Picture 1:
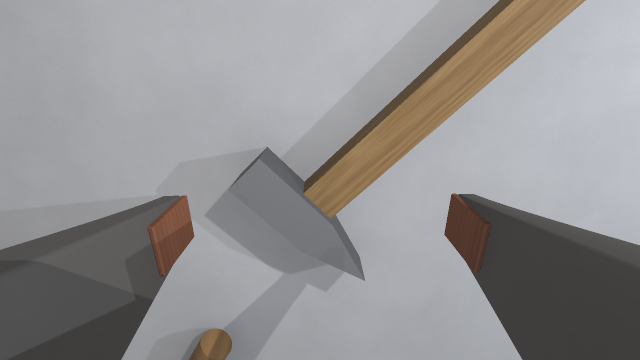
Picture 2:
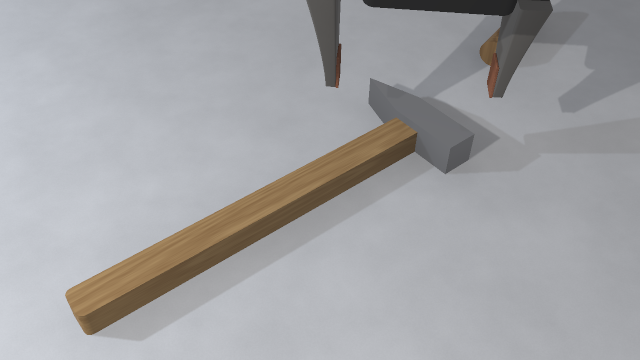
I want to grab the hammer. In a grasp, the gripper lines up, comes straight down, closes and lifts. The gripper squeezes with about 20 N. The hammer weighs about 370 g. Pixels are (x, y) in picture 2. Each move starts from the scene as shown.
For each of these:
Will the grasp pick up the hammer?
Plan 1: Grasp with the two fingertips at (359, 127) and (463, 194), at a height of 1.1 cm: Yes
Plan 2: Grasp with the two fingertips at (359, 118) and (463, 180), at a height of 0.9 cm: Yes
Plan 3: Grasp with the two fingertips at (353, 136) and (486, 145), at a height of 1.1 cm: Yes
